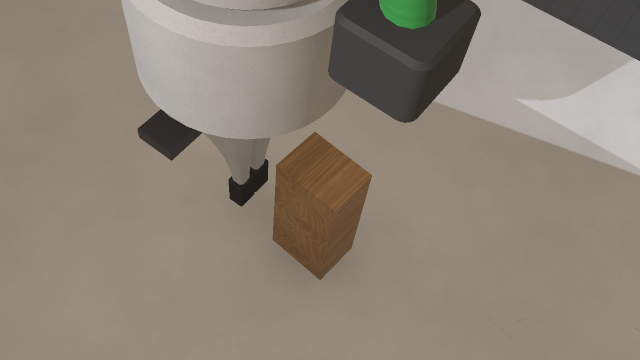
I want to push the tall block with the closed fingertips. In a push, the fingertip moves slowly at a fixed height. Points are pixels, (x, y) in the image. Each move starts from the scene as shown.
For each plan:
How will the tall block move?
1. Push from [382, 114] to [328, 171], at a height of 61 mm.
It starts to tip over.
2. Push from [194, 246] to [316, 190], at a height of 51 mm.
It starts to tip over.
